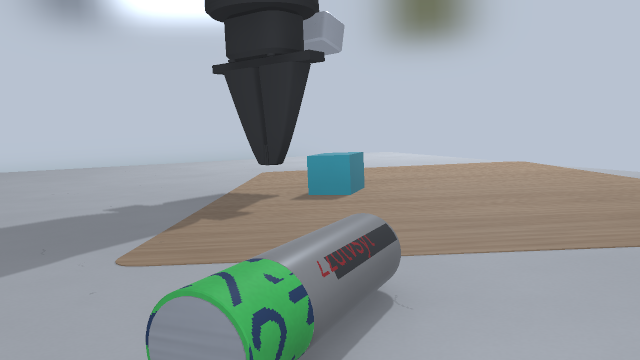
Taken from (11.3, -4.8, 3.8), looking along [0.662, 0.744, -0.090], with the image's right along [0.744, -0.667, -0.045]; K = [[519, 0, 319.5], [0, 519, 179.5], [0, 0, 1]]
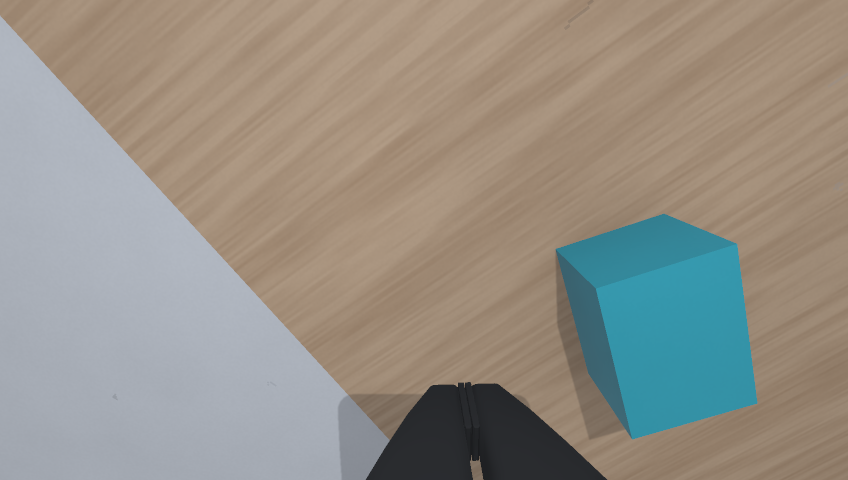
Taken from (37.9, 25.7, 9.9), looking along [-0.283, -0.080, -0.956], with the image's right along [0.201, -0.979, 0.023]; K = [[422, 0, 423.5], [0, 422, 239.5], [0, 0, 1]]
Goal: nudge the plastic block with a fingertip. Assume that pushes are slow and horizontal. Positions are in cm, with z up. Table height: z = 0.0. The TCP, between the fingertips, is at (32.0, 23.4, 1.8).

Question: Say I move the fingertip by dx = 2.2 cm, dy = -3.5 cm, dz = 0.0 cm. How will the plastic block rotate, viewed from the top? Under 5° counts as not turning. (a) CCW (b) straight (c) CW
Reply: b

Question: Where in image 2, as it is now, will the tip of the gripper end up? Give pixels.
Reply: (643, 339)

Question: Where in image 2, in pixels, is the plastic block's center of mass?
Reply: (648, 320)
